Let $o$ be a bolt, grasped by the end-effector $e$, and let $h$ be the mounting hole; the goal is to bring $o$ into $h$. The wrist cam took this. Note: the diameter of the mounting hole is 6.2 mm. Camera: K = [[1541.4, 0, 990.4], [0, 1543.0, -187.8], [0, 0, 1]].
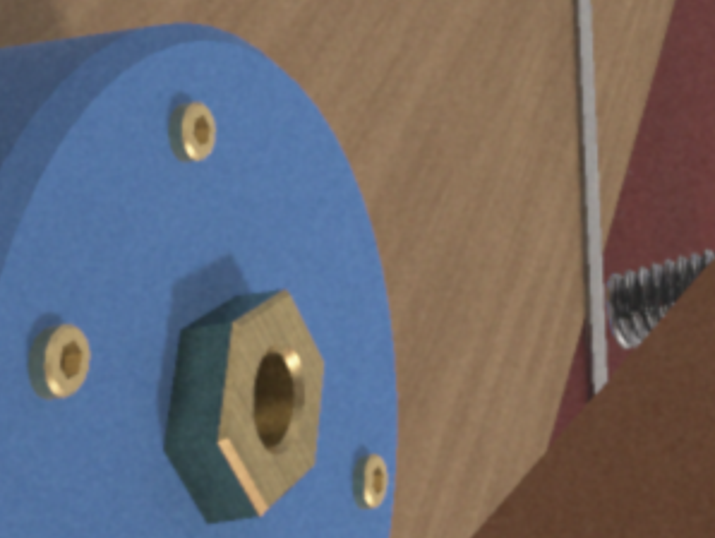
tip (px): (617, 312)
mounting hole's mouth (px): (279, 397)
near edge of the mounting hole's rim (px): (256, 401)
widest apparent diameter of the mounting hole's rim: 97 px
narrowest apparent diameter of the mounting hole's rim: 45 px
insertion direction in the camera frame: [-0.99, 0.15, 0.01]
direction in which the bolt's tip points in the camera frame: [-0.97, 0.25, 0.00]
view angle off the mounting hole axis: 63°

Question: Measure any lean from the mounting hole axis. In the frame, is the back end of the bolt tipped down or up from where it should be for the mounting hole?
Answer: up

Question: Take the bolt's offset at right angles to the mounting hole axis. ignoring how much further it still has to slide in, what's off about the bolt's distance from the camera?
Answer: it's too close

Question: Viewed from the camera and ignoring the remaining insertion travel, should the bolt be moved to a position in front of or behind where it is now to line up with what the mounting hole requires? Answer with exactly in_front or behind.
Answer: behind
